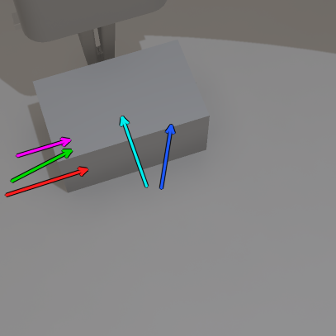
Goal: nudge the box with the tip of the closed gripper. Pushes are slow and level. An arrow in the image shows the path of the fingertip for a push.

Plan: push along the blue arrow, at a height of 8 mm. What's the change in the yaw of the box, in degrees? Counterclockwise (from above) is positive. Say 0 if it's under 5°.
27
